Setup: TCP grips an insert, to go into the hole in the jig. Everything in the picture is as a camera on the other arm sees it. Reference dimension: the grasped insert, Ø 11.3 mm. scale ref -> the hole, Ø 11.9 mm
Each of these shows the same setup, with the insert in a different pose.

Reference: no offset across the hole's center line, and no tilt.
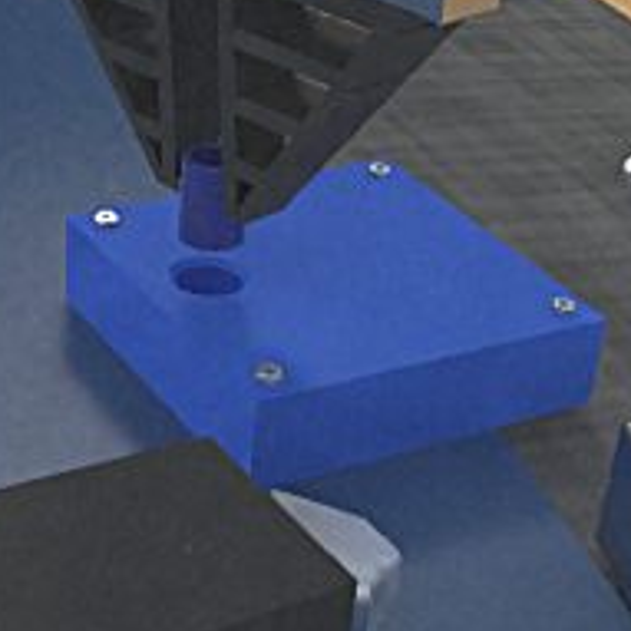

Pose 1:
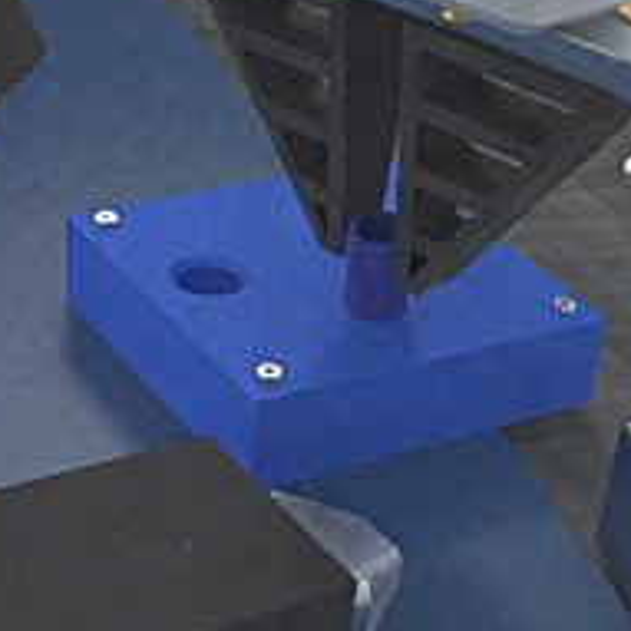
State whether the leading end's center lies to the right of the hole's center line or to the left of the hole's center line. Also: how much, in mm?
29.0 mm right

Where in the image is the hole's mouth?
[208, 275]

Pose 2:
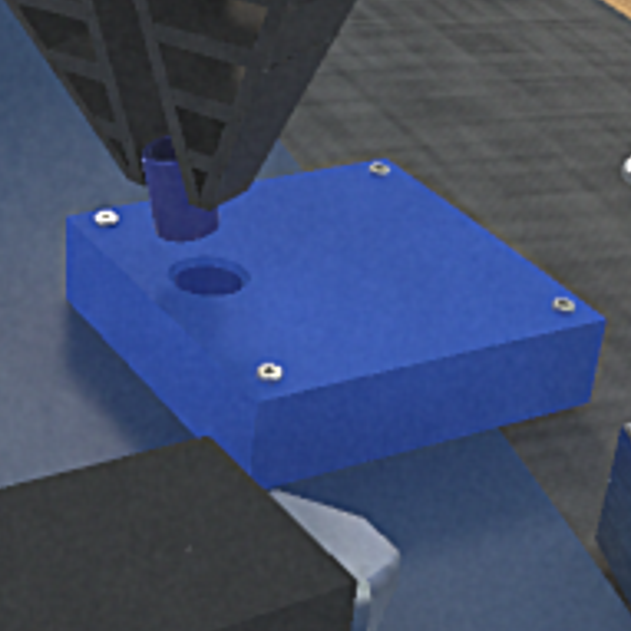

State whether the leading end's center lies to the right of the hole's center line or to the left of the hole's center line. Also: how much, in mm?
4.1 mm left

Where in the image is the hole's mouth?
[208, 275]

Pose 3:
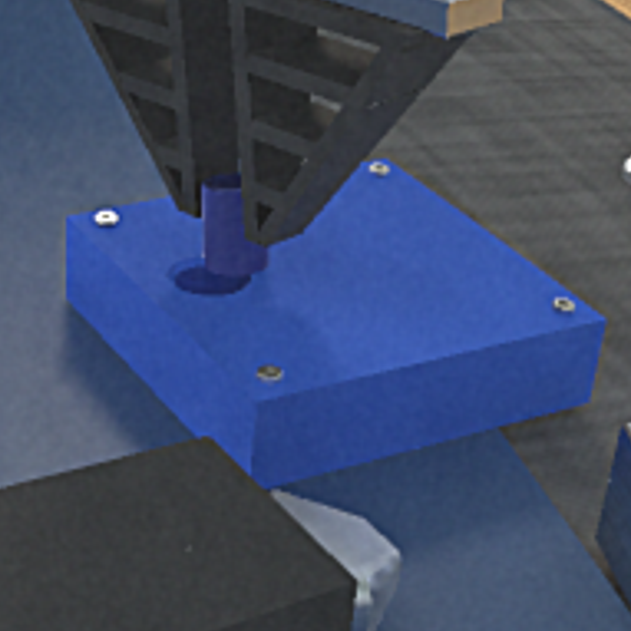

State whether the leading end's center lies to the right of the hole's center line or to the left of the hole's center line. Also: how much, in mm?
4.7 mm right

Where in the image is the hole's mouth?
[208, 275]

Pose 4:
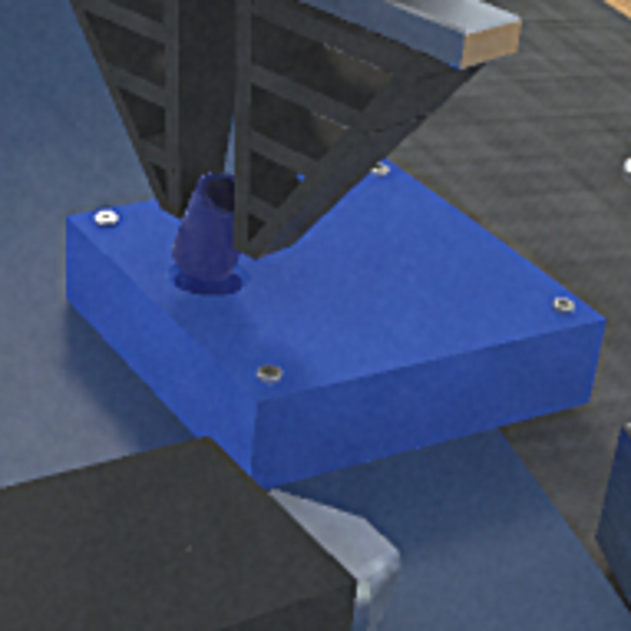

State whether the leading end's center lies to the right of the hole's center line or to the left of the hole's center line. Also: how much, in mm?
1.2 mm left

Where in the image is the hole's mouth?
[208, 275]

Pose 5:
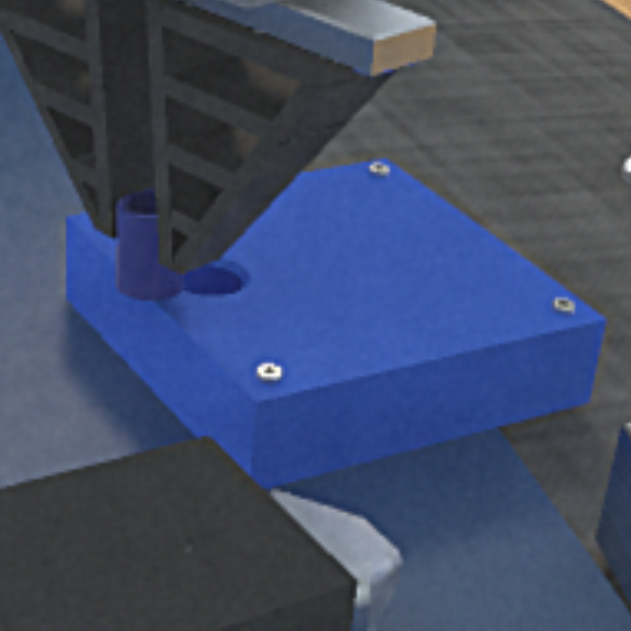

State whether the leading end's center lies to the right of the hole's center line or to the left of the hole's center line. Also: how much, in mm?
10.1 mm left

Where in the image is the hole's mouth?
[208, 275]

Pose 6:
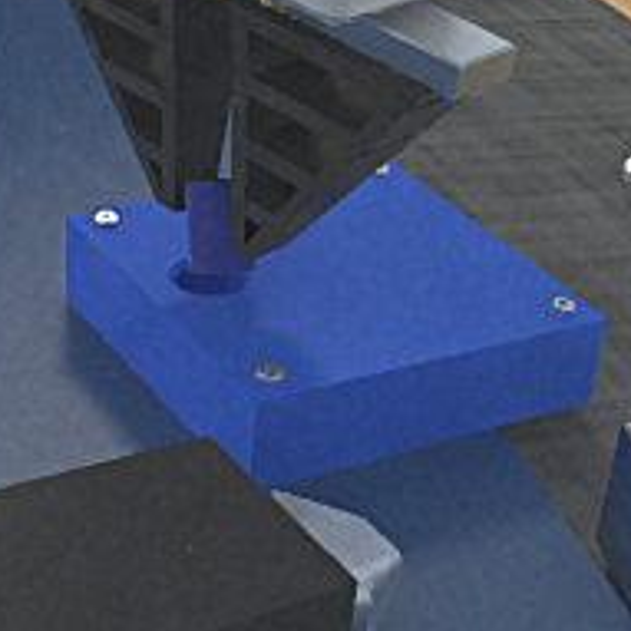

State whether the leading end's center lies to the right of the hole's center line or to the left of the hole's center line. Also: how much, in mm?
2.3 mm right

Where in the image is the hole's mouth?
[208, 275]

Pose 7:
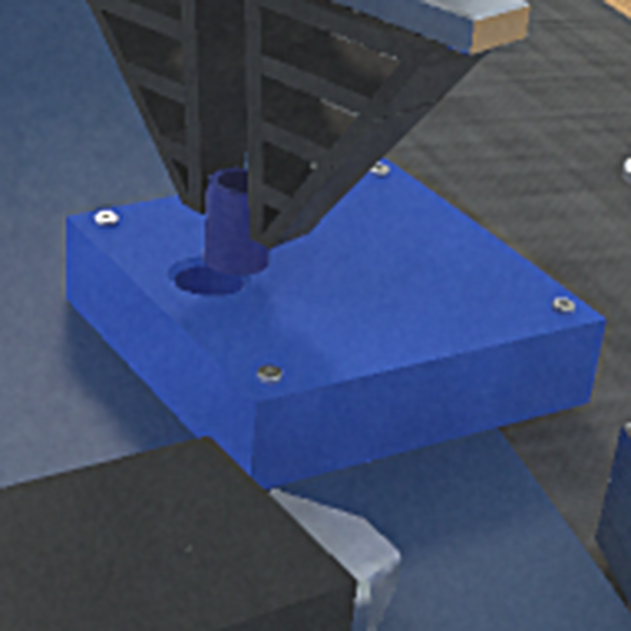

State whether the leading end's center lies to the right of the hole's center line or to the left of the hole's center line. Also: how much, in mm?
4.5 mm right

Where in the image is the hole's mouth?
[208, 275]
